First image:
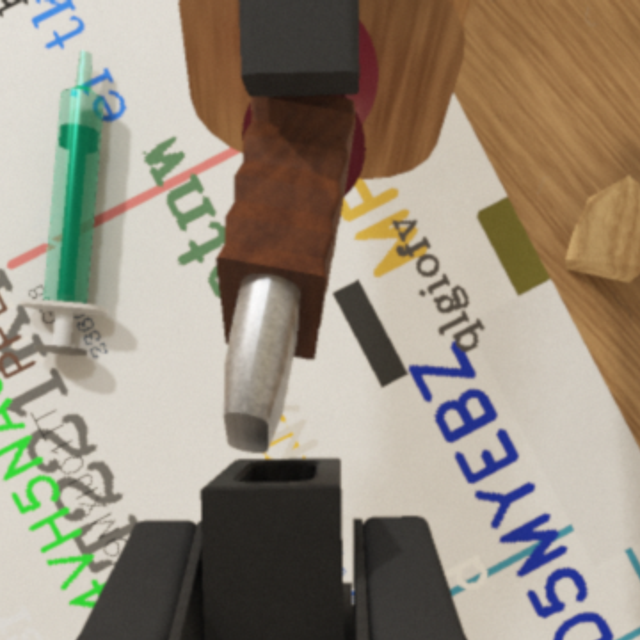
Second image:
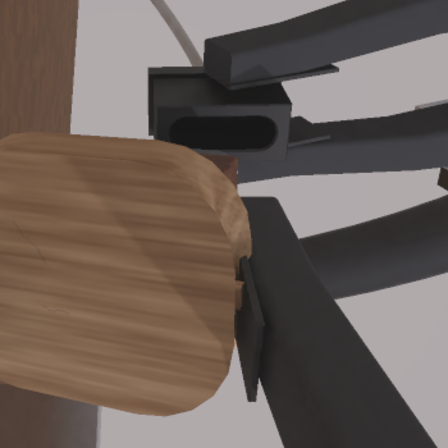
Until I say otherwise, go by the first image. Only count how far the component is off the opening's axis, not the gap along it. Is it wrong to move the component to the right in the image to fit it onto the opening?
No
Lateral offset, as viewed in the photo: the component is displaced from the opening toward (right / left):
Left
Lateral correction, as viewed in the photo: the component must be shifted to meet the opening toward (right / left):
Right
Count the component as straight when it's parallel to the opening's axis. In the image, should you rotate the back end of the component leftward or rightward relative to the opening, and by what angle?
Leftward, 12°
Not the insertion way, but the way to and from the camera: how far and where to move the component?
9.1 mm closer to the camera
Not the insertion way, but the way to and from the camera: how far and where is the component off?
9.1 mm too far from the camera
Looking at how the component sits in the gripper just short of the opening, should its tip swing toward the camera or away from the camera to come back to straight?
Its tip should swing 20° away from the camera.
